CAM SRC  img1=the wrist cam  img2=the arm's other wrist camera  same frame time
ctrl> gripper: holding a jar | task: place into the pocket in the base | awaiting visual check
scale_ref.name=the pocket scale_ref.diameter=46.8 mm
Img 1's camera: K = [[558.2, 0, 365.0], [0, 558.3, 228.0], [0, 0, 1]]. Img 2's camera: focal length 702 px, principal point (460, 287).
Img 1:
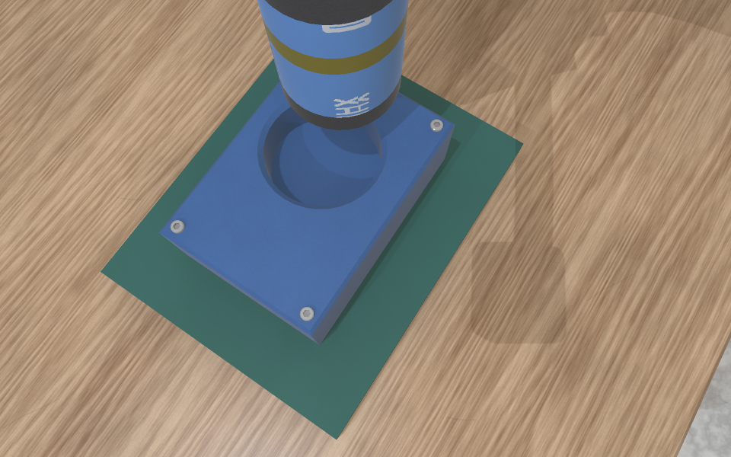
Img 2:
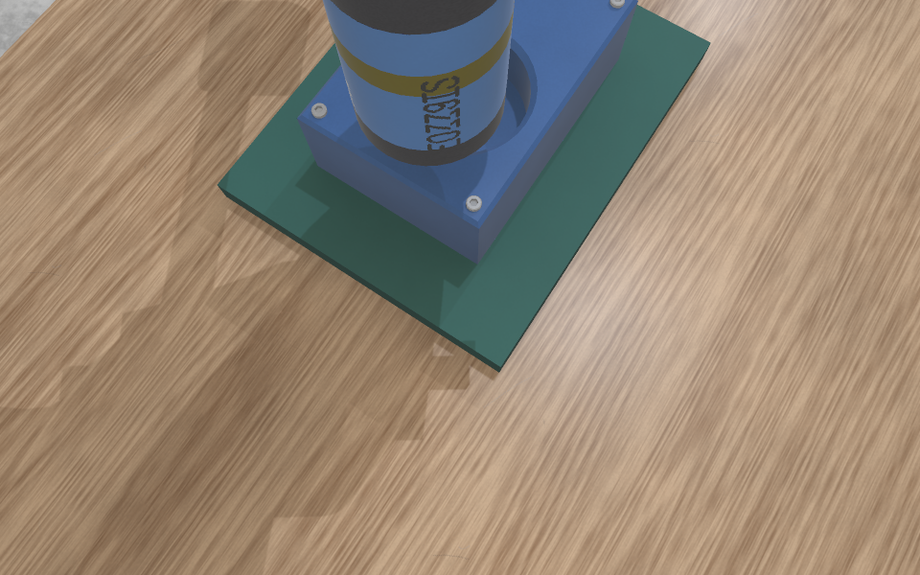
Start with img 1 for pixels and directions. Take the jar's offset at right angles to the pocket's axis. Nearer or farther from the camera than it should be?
farther
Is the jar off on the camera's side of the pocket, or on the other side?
the other side
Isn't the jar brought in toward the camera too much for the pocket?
No
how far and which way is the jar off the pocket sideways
10.8 mm right
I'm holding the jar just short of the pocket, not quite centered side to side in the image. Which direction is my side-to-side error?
Rightward.
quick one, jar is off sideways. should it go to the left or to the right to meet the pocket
to the left
